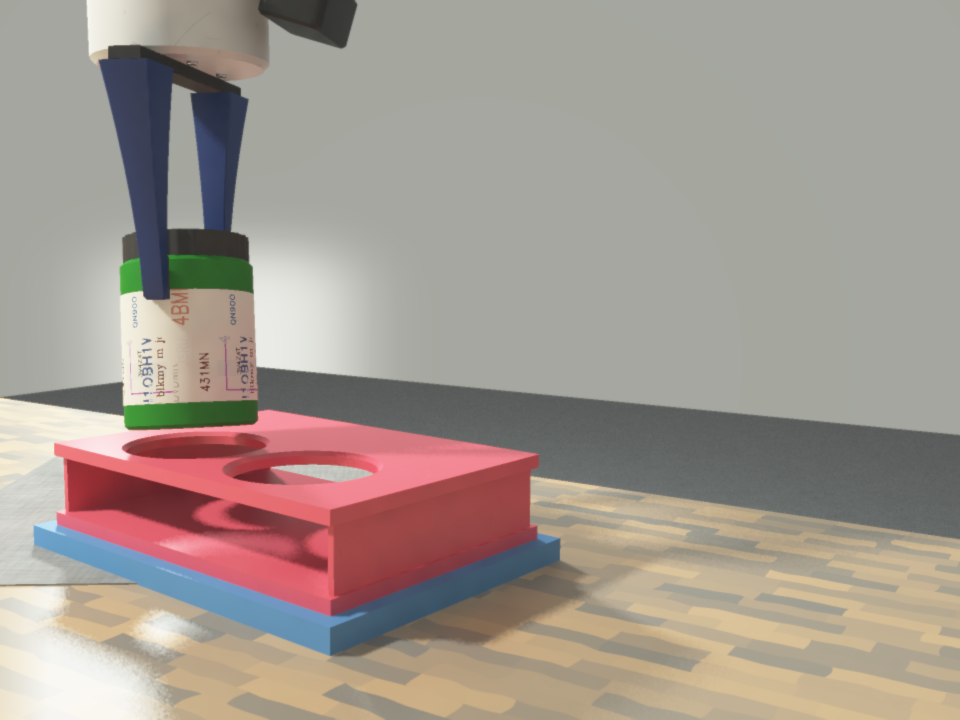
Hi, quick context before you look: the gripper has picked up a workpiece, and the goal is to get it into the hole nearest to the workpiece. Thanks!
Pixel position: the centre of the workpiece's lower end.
(192, 427)
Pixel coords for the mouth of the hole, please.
(197, 444)
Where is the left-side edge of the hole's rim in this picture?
(126, 447)
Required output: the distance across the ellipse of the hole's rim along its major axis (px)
140 px
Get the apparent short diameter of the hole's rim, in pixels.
25 px
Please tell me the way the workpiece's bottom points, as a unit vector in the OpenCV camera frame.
[0.04, 1.00, -0.04]
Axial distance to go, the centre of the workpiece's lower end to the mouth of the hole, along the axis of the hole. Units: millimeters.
9.1 mm
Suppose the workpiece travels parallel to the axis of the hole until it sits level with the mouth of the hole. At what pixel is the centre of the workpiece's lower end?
(193, 446)
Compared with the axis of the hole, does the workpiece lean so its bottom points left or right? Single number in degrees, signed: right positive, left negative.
0.6
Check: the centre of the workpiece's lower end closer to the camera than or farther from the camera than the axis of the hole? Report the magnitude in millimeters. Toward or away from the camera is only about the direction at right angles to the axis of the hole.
Hard to tell from this view: probably between 11.0 mm closer and 0.0 mm. I'd look again from closer, or from another side.
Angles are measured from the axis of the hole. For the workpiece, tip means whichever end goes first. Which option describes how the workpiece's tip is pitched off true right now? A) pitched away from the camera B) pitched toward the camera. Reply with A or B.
B
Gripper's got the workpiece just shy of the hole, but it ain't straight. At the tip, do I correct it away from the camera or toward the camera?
Away
